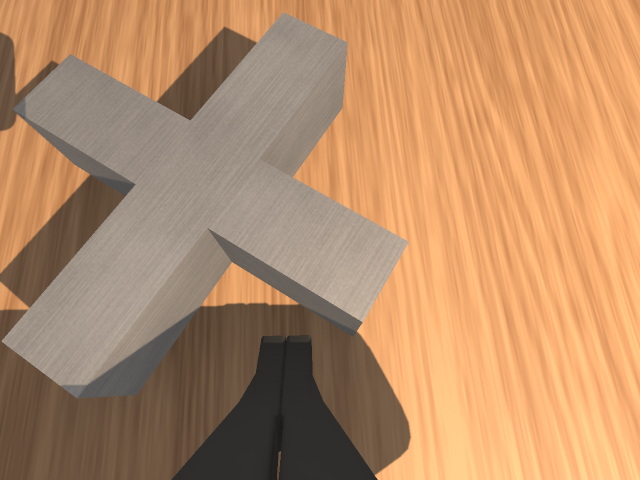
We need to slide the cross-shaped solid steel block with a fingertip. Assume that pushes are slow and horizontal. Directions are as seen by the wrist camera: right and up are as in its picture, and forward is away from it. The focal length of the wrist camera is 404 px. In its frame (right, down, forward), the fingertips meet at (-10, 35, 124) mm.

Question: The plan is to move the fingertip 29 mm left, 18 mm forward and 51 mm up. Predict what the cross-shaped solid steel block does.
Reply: It slides along with almost no turn.

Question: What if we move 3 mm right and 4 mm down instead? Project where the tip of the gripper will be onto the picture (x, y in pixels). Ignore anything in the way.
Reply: (297, 364)

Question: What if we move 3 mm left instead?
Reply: (278, 352)

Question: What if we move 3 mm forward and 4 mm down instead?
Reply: (288, 363)

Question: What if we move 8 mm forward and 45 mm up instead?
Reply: (289, 209)

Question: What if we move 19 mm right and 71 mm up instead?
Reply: (349, 120)

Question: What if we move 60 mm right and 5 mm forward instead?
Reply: (475, 348)
